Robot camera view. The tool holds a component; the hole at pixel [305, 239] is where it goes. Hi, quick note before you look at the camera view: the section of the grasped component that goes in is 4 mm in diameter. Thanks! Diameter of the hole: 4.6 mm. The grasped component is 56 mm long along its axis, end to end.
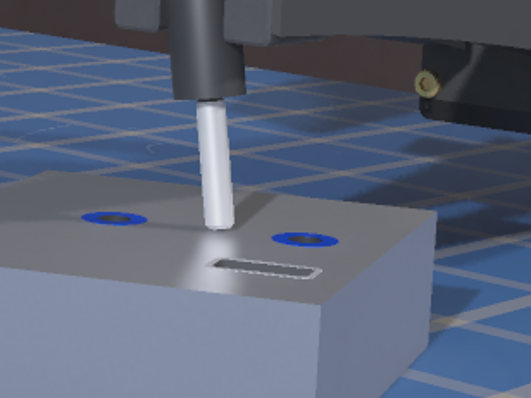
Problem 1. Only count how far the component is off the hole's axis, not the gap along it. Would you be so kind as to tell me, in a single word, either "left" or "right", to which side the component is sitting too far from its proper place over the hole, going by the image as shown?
left

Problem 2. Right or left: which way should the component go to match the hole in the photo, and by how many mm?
Right, 12 mm

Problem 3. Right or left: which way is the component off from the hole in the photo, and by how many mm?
Left, 12 mm

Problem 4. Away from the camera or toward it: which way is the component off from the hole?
away

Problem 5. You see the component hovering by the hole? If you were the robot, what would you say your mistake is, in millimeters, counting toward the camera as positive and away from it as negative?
-3 mm

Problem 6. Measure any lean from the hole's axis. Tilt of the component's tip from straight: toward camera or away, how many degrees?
Toward, 5°

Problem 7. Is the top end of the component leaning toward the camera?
No

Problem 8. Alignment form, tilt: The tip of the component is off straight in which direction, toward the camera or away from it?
The tip is off straight by 5° toward the camera.

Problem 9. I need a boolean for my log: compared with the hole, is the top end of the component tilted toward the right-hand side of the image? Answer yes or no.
no

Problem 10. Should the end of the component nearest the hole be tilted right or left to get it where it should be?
left
